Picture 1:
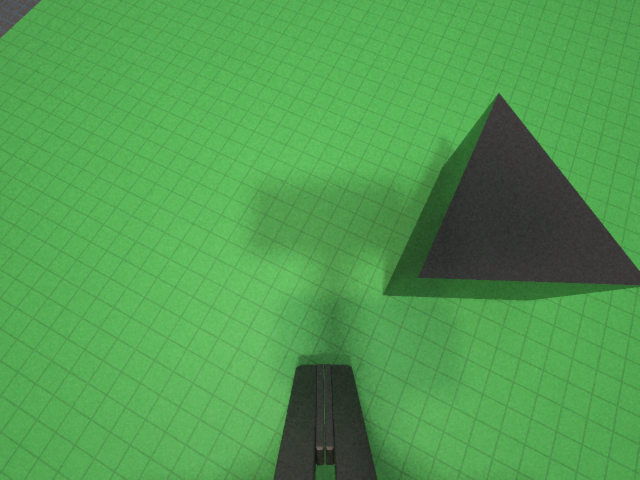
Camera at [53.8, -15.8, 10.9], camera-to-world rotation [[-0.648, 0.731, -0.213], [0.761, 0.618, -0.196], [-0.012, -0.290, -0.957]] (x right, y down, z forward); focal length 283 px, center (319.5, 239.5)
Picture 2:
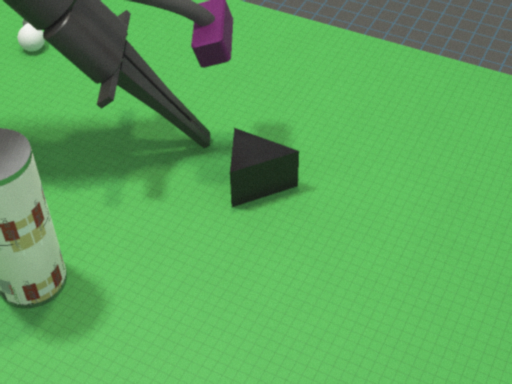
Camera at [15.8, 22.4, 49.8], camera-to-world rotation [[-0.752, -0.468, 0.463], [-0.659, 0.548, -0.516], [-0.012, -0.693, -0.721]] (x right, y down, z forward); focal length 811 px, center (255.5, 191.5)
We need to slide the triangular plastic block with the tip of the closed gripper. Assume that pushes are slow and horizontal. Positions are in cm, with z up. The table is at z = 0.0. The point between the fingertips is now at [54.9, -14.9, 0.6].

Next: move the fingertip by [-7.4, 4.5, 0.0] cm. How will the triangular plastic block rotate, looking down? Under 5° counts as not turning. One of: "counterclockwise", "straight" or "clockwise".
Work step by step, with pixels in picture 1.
The push goes from [323, 370] to [551, 287].
In picture 1, it goes mostly right.
The center of mass is at [477, 234]. Projected to the push's height, it's at [456, 246].
The push's line passes below the center of mass.
Pushing right, below the center of mass, turns it counterclockwise.
Answer: counterclockwise
